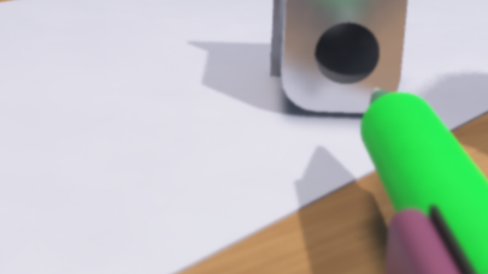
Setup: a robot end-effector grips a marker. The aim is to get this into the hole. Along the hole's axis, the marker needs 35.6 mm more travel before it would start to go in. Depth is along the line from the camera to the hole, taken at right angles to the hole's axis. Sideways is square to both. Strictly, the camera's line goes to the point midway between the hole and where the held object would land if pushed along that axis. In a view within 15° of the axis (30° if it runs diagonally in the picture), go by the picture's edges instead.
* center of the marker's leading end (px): (375, 91)
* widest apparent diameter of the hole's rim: 65 px
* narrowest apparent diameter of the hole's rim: 61 px
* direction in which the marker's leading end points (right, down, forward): [0.00, -0.30, 0.95]
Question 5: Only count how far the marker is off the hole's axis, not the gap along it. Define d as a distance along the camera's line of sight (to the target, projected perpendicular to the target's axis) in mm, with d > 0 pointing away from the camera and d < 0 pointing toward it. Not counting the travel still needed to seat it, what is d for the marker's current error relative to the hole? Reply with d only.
1.6
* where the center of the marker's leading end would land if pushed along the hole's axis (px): (359, 54)
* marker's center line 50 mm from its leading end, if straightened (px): (409, 168)
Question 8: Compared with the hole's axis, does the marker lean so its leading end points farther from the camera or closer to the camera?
closer
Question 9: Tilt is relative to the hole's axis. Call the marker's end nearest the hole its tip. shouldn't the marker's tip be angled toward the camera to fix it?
no
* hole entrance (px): (347, 53)
